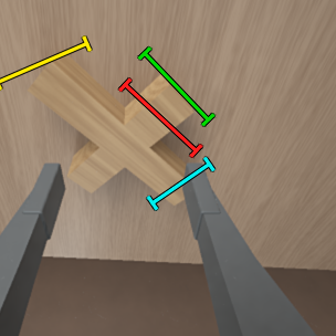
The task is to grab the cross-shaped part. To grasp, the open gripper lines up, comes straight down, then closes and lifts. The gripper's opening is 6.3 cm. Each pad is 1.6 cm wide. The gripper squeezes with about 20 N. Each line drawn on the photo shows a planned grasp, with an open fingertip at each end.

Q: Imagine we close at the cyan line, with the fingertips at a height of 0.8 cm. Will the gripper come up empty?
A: No
